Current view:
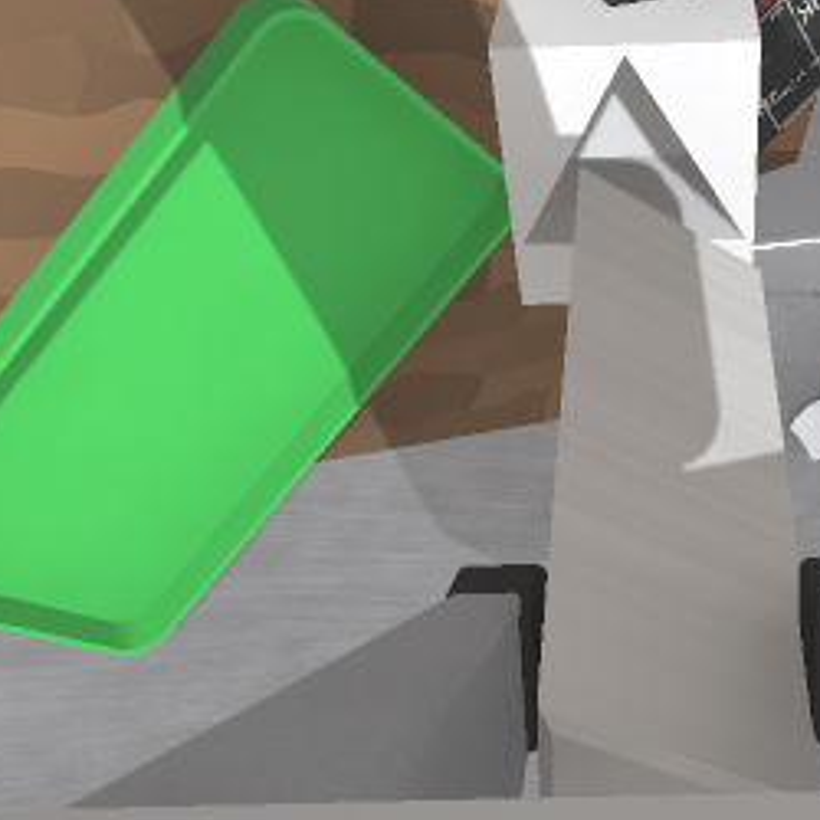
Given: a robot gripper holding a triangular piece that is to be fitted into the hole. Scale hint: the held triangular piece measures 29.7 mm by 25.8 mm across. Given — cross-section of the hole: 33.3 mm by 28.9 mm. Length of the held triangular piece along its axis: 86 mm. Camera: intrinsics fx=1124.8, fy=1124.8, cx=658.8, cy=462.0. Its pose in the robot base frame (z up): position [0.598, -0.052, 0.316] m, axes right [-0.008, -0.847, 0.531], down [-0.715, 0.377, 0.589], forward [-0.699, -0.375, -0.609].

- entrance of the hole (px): (631, 184)
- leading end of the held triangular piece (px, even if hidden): (639, 259)
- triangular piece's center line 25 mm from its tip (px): (639, 370)
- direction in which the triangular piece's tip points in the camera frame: [-0.01, -0.69, 0.72]
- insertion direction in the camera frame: [-0.01, -0.69, 0.72]
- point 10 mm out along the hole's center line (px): (630, 221)
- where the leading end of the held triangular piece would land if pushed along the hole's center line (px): (639, 224)
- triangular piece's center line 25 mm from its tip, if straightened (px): (639, 370)
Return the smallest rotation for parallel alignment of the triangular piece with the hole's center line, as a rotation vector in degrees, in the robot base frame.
[0, 0, 0]
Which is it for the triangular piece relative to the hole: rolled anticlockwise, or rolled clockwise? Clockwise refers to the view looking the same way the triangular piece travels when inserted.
anticlockwise
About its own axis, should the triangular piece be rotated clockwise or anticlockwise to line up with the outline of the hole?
clockwise
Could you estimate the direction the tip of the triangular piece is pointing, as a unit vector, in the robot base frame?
[-0.01, -0.52, -0.85]
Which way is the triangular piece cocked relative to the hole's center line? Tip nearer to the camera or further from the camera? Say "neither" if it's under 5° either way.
neither
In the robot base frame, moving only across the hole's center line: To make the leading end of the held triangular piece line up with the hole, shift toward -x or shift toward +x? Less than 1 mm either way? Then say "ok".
+x
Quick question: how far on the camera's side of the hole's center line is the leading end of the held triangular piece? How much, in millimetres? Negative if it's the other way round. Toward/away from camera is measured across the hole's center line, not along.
-6.7
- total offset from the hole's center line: 6.8 mm
